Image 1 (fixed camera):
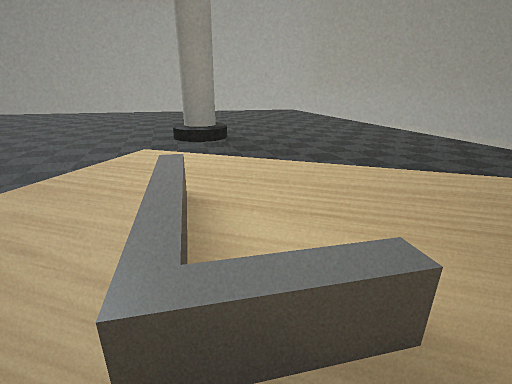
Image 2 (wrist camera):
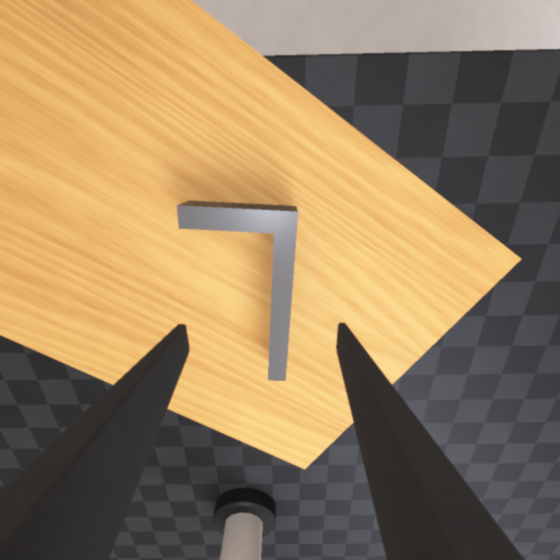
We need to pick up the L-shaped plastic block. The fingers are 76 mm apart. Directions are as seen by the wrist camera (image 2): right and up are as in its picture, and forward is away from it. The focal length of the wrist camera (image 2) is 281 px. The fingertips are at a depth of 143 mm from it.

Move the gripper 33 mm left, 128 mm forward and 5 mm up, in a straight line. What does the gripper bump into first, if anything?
The L-shaped plastic block

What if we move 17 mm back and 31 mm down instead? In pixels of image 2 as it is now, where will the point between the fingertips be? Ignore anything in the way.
(259, 412)

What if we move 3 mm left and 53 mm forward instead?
(262, 321)

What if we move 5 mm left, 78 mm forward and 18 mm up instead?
(262, 293)

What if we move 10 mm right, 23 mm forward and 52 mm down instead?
(281, 415)
